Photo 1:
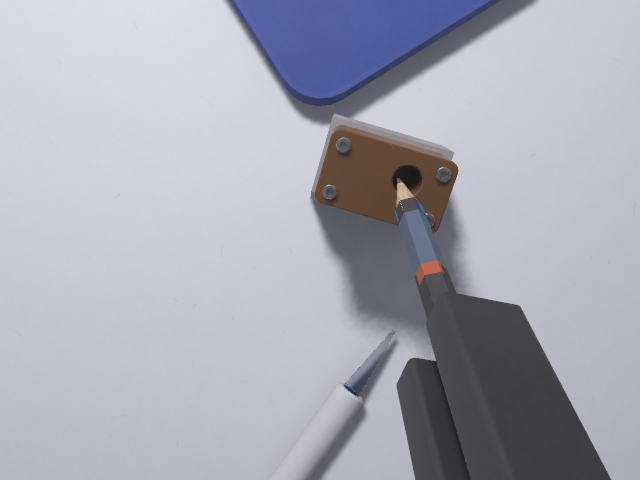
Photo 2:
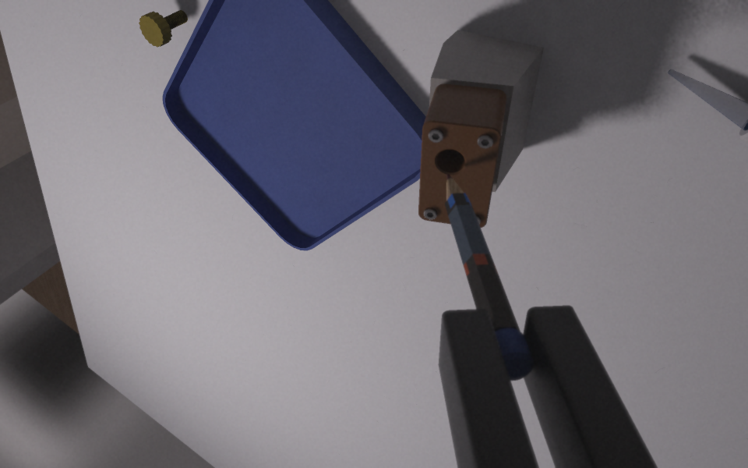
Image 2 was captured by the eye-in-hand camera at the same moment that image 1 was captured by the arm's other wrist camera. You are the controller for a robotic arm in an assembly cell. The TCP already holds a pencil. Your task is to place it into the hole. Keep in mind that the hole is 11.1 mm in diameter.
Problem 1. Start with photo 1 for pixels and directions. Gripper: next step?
Swing the pencil's tail end 5.2° left and 18.5° up in the image, pivoting on its leading end. Move the pencil 3.8 mm right and 1.2 mm down in the image. Then push it straight in.
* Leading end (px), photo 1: (398, 179)
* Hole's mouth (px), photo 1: (407, 181)
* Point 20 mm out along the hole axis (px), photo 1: (413, 189)
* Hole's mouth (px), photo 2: (450, 162)
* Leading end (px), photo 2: (448, 175)
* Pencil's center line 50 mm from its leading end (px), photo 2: (472, 247)
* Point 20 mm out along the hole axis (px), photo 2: (442, 193)
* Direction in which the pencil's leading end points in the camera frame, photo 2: [-0.04, -0.55, 0.84]
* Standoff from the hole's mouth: 3.2 mm
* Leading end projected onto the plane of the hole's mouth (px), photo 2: (449, 170)
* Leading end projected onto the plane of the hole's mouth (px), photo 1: (397, 177)
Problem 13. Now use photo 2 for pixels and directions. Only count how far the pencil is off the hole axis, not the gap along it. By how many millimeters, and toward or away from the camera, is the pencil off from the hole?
3.9 mm away from the camera.
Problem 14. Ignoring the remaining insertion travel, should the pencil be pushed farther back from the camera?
No.
